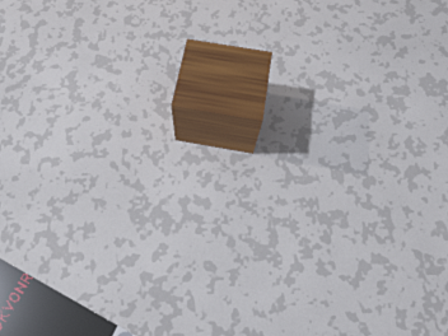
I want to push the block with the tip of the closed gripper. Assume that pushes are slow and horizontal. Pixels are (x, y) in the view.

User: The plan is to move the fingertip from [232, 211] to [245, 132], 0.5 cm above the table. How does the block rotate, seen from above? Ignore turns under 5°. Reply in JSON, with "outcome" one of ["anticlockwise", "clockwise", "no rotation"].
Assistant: {"outcome": "anticlockwise"}
